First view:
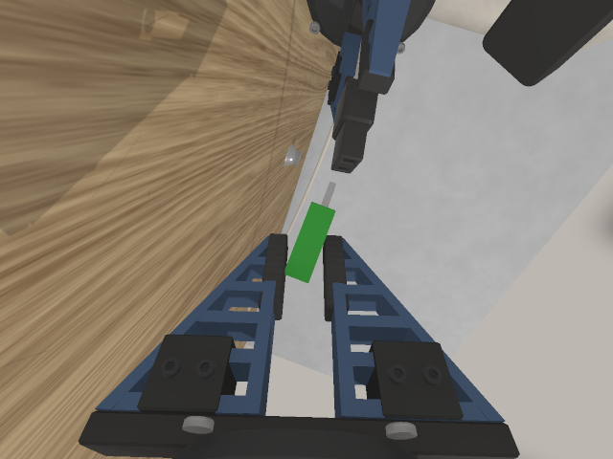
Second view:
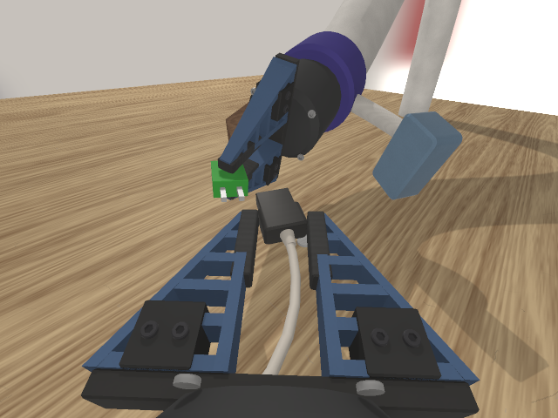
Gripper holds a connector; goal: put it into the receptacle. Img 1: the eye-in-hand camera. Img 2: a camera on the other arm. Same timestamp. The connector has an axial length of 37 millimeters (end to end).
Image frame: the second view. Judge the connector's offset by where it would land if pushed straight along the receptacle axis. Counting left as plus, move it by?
-17.5 mm
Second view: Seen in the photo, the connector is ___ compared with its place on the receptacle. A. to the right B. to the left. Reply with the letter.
B
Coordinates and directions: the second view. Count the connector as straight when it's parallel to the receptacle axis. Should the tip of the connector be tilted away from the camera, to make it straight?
Yes
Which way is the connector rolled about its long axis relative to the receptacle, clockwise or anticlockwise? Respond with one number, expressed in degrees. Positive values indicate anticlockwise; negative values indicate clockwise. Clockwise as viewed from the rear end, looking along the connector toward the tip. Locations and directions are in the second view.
7
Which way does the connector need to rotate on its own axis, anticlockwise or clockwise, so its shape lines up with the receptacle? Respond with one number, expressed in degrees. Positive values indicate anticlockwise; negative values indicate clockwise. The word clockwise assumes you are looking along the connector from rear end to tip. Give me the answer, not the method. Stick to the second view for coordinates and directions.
-7
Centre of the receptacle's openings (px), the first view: [345, 165]
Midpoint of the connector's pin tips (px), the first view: [332, 186]
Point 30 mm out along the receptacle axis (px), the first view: [330, 258]
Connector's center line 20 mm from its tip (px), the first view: [313, 235]
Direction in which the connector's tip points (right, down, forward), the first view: [0.36, -0.92, 0.13]
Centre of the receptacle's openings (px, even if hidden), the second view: [271, 195]
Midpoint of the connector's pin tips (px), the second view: [232, 199]
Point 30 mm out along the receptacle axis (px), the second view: [258, 160]
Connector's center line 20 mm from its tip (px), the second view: [229, 180]
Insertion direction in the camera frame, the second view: [0.26, 0.67, -0.69]
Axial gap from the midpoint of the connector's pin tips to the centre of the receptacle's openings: 2.8 mm
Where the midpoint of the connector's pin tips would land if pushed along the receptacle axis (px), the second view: [233, 203]
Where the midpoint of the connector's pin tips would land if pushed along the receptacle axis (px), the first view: [333, 179]
